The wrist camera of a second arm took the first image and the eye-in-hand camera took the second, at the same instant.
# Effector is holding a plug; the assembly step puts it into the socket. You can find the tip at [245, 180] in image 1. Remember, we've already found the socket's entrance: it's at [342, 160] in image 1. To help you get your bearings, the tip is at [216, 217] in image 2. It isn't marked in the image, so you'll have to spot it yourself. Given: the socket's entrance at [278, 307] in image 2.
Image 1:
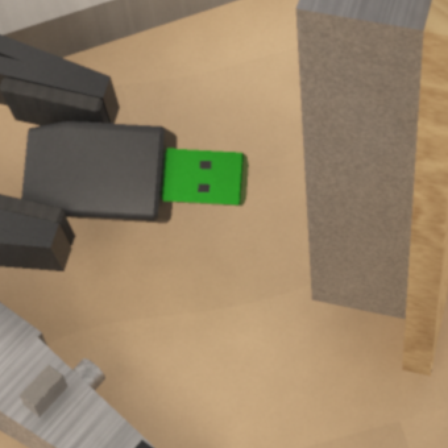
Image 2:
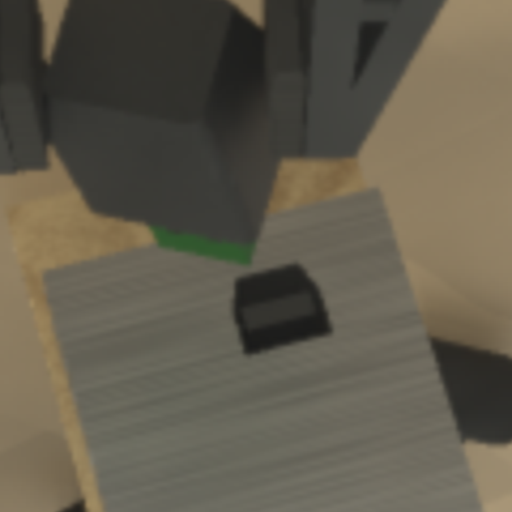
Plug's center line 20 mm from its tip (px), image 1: [117, 173]
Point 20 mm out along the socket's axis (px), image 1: [216, 136]
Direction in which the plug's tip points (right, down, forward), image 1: [1.00, 0.05, -0.05]
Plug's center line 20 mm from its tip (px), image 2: [171, 121]
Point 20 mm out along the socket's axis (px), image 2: [281, 215]
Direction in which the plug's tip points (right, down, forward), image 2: [0.12, 0.25, 0.96]
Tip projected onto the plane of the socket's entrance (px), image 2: [218, 283]
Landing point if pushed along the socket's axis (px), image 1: [335, 197]

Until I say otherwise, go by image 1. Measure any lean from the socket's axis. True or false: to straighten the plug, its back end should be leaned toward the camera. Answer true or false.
false

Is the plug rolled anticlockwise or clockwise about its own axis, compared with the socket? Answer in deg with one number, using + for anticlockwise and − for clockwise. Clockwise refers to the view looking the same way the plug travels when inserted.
-31.2

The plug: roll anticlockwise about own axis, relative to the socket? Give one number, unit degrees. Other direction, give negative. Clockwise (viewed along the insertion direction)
-31.2

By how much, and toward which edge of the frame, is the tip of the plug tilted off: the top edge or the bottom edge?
7.7° toward the top edge

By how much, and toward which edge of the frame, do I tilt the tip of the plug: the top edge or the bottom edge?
7.7° toward the bottom edge

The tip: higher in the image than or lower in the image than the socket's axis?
Lower

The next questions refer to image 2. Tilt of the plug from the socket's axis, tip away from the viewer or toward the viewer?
Away

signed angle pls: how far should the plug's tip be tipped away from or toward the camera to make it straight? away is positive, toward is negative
-2.5°

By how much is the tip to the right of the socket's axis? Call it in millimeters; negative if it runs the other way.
-5.3

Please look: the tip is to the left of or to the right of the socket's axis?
Left
